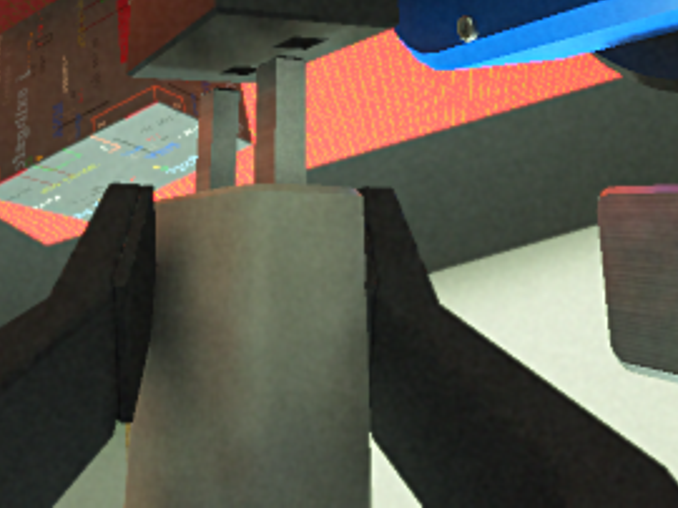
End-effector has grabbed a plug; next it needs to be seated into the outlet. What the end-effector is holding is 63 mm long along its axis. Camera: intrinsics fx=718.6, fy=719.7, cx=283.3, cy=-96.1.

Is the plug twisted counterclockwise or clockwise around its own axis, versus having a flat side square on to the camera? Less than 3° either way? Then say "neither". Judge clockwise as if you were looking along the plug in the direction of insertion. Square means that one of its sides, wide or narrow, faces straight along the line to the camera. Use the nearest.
Clockwise
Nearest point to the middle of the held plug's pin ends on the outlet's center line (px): [267, 77]
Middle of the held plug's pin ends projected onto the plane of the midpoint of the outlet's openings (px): [247, 58]
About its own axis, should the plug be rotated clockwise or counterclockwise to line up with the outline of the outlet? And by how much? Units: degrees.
Counterclockwise, 2.0°
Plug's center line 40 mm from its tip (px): [235, 424]
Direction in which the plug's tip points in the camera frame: [0.01, -0.90, 0.43]
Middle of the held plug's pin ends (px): [247, 77]
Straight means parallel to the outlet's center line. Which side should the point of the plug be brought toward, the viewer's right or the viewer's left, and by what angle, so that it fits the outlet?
The viewer's left, 1.6°
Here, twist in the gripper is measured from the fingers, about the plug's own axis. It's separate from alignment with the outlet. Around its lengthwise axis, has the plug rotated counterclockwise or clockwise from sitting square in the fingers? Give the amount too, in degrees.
Clockwise, 24.3°
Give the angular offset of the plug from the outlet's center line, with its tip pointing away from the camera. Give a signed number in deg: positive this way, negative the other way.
3.2
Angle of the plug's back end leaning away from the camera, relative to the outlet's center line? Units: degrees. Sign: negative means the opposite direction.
-3.2
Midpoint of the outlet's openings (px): [267, 58]
